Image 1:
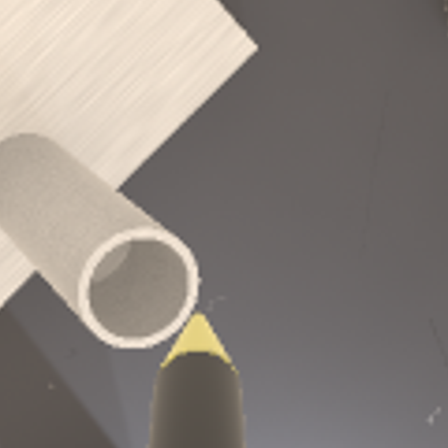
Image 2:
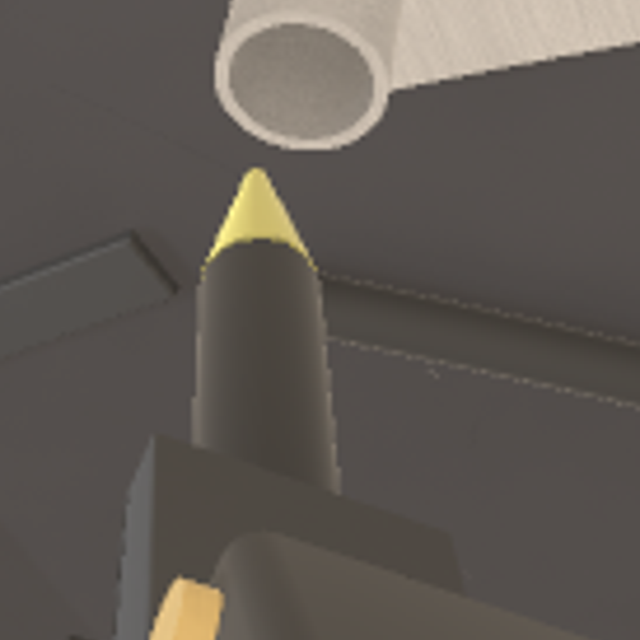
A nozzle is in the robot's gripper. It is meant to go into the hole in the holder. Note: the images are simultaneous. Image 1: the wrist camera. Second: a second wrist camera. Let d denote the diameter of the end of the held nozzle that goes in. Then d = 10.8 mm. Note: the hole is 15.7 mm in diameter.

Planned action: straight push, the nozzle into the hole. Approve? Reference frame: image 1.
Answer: Not yet. Swing the nozzle's tail end 21° right, pivoting on its tip. Shift the nozzle 4.7 mm left. Then push it straight in.
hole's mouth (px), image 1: (139, 289)
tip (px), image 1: (198, 320)
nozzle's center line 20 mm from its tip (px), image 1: (197, 369)
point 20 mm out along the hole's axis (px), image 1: (186, 333)
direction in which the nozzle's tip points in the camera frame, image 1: [-0.02, -0.32, 0.95]
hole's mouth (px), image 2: (301, 82)
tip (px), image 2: (256, 178)
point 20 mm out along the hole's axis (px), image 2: (274, 204)
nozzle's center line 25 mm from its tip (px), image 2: (259, 278)
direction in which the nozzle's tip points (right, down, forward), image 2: [0.01, -0.58, 0.81]
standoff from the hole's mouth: 11.8 mm
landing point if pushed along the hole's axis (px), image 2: (272, 109)
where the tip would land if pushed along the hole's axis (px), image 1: (169, 295)

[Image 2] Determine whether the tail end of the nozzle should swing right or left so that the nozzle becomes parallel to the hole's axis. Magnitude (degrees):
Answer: 6° left
